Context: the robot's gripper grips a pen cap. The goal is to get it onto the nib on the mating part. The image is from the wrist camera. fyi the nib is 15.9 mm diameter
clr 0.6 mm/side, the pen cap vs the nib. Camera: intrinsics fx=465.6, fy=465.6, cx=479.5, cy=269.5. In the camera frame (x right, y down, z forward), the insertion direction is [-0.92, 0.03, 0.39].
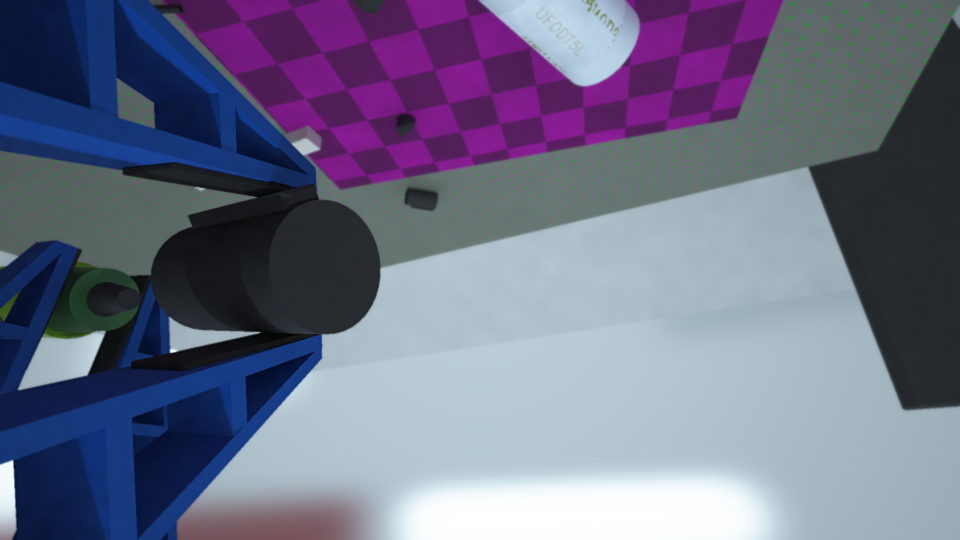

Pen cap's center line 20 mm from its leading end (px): (269, 272)
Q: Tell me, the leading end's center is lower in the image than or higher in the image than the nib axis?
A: Higher
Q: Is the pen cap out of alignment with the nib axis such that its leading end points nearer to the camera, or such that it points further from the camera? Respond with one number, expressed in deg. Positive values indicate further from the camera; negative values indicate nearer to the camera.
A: 11
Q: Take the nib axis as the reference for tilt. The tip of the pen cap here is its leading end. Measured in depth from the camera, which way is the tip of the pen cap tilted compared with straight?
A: Away from the camera
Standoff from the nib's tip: 29.0 mm
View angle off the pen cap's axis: 26°
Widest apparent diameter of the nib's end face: 23 px
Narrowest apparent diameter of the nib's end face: 21 px
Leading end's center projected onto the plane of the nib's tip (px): (117, 281)
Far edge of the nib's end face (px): (140, 298)
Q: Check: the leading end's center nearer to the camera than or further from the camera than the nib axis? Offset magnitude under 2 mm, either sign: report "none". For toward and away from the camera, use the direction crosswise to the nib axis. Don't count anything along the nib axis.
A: Nearer
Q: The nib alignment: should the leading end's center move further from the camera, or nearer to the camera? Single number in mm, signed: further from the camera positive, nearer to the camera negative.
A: 2.4
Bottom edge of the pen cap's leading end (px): (210, 329)
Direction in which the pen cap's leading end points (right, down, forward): [-0.83, 0.06, 0.55]
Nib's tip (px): (129, 299)
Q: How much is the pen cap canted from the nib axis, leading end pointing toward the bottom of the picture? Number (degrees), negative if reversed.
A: 1
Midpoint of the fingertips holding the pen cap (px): (299, 263)
